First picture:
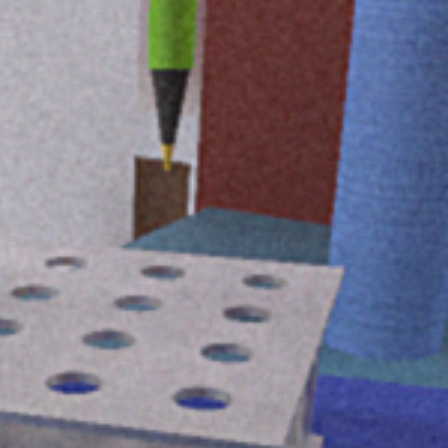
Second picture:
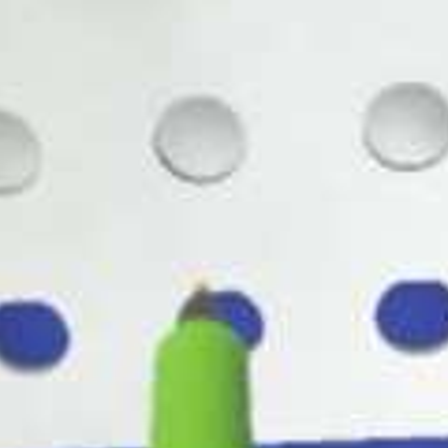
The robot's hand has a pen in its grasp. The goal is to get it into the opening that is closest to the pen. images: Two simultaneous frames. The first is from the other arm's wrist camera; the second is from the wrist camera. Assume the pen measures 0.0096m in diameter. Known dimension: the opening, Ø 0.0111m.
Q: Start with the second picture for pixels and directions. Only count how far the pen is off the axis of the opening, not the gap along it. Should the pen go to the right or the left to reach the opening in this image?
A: The left
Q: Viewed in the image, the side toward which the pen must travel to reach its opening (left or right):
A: Left
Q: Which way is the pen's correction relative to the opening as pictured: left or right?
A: Left
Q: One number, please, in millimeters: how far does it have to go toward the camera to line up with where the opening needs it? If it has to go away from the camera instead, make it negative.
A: +3.7 mm
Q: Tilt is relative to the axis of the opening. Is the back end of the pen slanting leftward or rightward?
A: It slants rightward.
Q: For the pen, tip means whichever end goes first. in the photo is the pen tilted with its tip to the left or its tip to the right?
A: left
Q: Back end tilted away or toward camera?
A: toward
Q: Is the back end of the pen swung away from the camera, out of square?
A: No
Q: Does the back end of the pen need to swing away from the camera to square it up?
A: Yes
